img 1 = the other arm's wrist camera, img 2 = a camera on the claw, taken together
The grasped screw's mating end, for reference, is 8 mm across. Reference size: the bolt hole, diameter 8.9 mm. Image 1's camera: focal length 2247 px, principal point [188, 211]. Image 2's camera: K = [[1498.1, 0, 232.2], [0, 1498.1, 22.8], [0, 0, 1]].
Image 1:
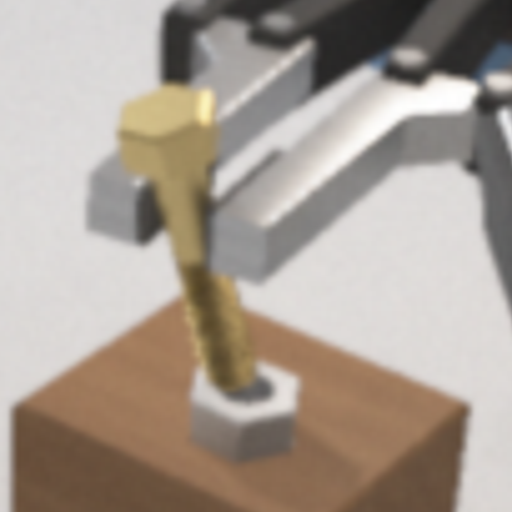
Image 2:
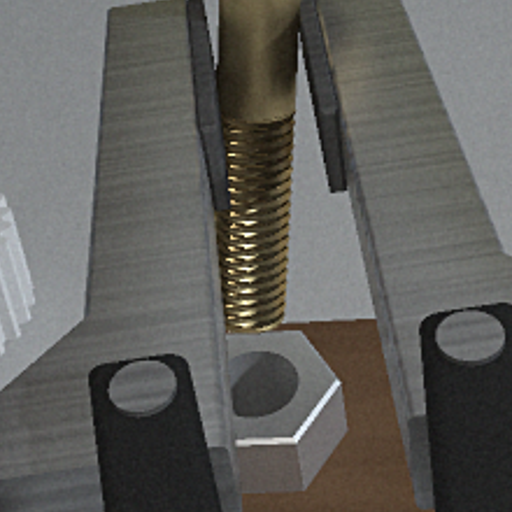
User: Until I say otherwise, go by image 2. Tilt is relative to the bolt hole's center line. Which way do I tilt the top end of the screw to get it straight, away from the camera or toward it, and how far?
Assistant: Toward the camera, 12.1 degrees
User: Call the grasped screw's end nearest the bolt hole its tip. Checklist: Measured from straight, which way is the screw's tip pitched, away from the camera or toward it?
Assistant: The tip is pitched 12.1° toward the camera.
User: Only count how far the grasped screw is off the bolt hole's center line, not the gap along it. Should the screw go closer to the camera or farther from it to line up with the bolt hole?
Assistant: Closer
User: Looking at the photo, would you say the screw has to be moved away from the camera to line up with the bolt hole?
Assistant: No
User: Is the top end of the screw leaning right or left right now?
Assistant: Right
